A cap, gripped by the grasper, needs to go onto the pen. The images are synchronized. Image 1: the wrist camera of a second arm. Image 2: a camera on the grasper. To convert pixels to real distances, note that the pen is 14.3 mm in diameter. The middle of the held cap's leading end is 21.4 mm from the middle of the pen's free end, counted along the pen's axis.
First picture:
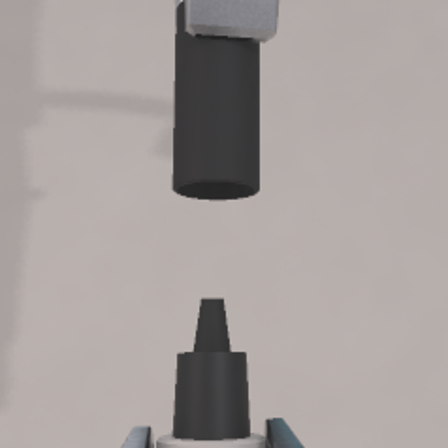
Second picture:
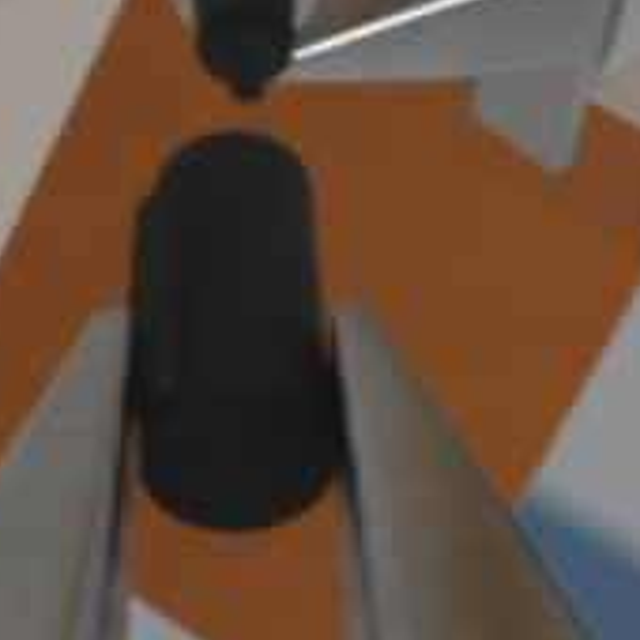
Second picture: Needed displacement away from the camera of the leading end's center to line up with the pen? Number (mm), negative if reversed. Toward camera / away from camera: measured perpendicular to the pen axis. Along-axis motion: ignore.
0.9
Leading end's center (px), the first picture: [216, 191]
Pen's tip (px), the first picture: [212, 298]
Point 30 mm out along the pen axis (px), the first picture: [213, 145]
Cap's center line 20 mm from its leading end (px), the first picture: [217, 94]
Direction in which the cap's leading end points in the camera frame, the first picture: [0.00, 0.98, -0.18]
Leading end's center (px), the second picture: [233, 193]
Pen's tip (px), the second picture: [247, 89]
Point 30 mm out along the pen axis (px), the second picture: [252, 251]
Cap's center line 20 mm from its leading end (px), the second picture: [235, 321]
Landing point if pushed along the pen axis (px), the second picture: [231, 83]
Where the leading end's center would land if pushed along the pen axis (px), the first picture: [215, 299]
